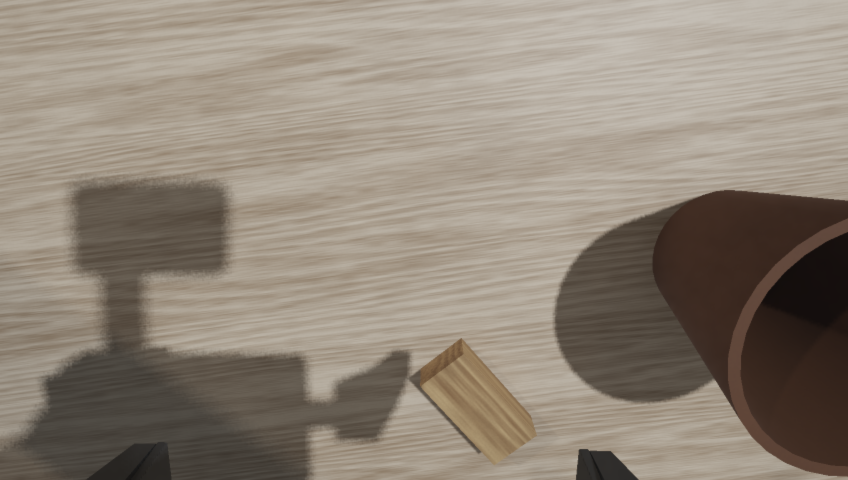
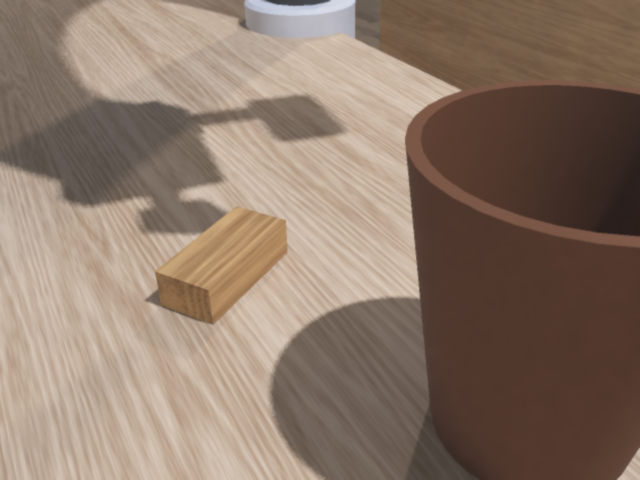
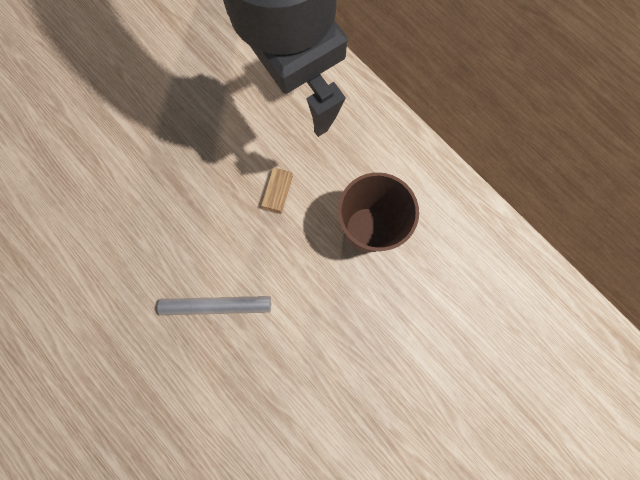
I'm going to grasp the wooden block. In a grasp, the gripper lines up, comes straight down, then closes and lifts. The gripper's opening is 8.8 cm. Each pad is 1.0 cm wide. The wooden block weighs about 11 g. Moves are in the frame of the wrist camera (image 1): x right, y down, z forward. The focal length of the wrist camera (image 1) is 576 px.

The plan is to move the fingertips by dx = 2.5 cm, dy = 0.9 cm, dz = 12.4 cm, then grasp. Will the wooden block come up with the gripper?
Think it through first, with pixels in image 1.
Open fingertips: [354, 371] and [558, 374]
Their height above the table: 0.6 cm
Way in: clear.
The fingers overlap it by 1.0 cm from their tips.
Width at the pads: 3.2 cm
Once gripped, the pads press on it about 10° from head-on.
Weight: about 11 g
Center of mass: [477, 401], 1.5 cm horizontally from the middle of where it's gripped
The pads can hold that.
Answer: Yes.

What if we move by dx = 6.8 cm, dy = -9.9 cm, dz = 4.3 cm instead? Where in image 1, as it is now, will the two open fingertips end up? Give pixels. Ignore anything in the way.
[469, 65] and [771, 70]
